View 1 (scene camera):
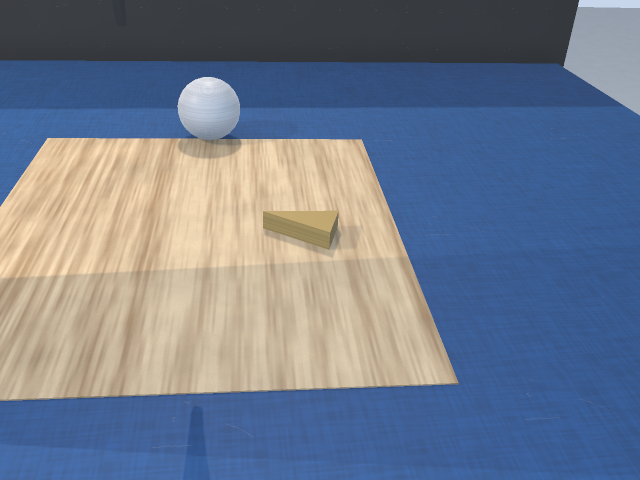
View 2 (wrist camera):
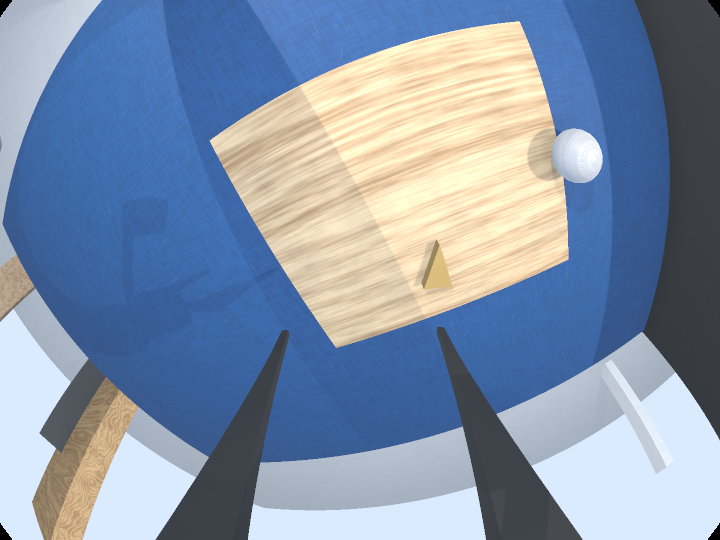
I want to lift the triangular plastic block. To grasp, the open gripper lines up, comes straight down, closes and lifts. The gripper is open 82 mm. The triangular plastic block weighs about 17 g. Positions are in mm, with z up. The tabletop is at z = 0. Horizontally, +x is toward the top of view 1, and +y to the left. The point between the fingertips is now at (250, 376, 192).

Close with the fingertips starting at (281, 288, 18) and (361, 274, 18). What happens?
A finger catches its edge, and pushes it aside.
